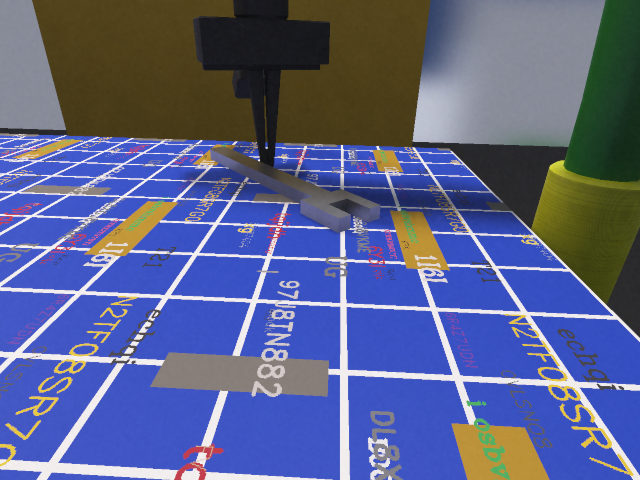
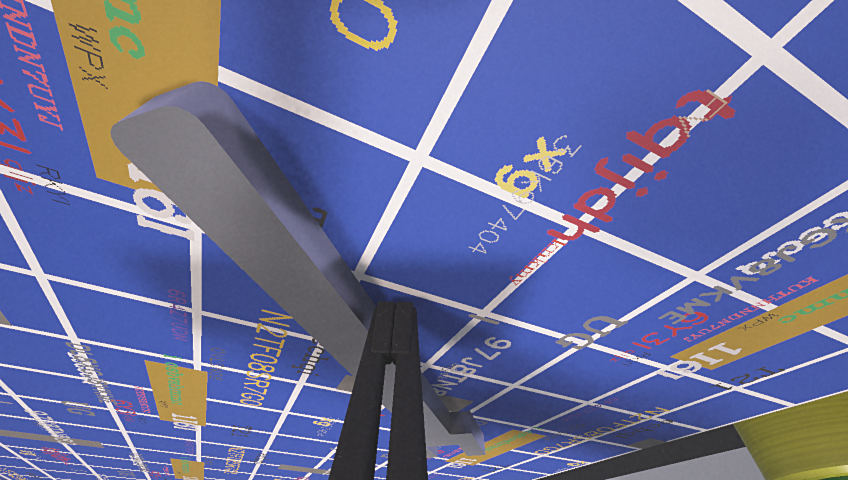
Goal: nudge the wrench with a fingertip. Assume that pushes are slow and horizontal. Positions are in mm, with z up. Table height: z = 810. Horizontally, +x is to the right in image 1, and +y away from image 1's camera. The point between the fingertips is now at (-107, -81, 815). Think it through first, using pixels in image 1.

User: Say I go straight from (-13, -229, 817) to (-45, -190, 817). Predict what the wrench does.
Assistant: Center of mass: (279, 181)
Path: (368, 222) to (324, 202)
Looking along the push, its line passes 2 mm left of the center of mass.
That leaves almost no lever to turn it.
Answer: It slides along with almost no turn.
